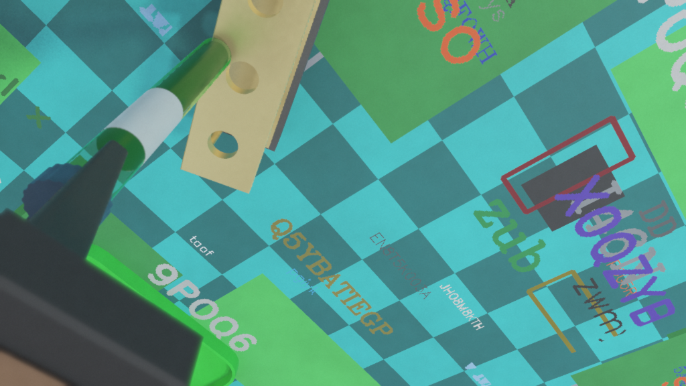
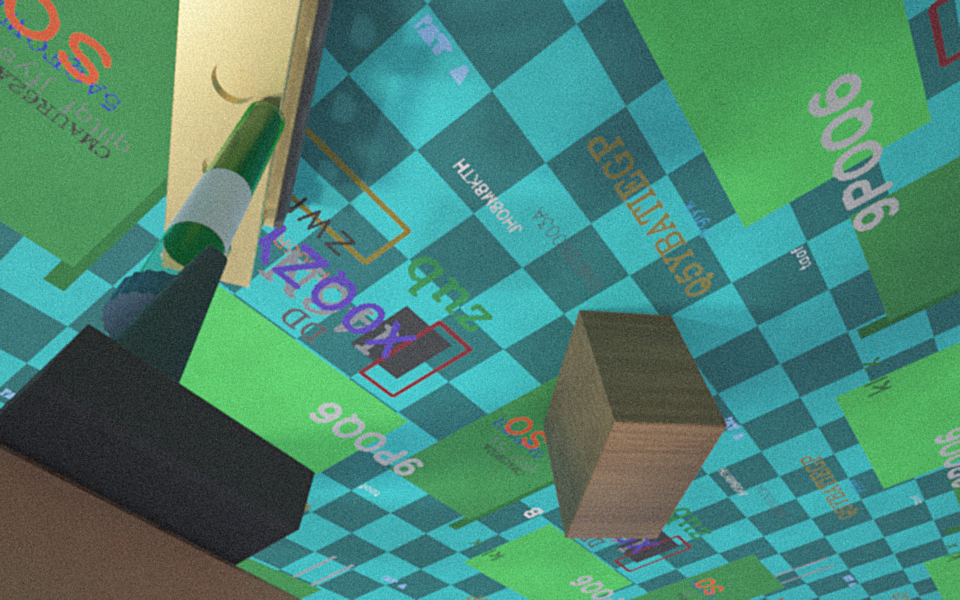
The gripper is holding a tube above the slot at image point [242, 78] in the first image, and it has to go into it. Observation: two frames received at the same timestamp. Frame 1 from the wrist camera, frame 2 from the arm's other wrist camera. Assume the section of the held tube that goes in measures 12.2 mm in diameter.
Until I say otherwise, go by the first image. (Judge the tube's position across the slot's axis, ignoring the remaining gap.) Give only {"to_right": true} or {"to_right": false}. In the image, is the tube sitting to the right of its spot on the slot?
{"to_right": false}
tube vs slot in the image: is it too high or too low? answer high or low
high
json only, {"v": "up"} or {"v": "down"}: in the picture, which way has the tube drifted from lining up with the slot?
{"v": "up"}
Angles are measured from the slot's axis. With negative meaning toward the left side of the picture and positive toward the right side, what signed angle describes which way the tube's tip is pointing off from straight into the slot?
+2°
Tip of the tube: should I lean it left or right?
Left.
